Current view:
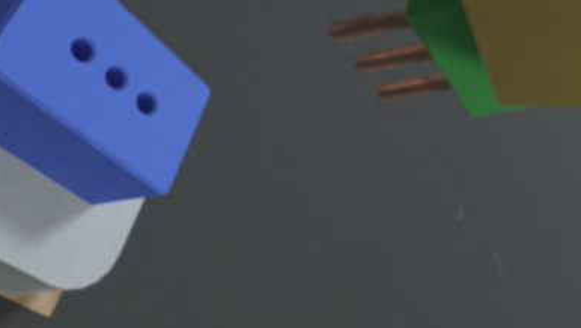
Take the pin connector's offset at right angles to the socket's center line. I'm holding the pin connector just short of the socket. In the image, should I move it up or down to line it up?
up
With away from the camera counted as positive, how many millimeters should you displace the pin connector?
1.8 mm
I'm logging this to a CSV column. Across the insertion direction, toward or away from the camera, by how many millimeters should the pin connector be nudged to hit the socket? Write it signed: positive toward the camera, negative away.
-1.8
